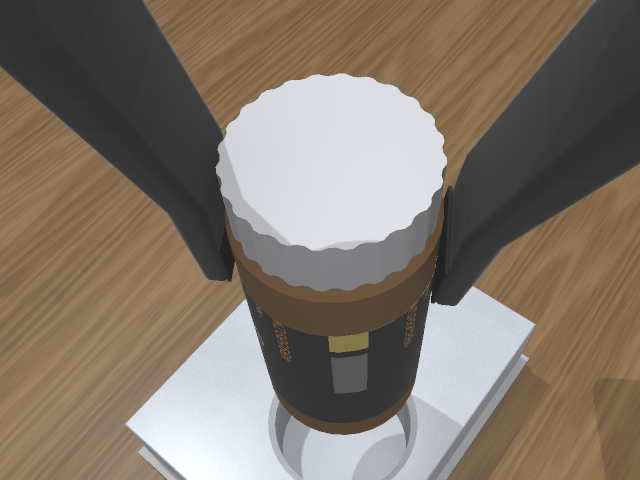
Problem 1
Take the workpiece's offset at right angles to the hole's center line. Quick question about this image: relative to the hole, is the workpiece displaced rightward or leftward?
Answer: It's displaced rightward.

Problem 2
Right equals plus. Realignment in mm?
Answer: -1 mm
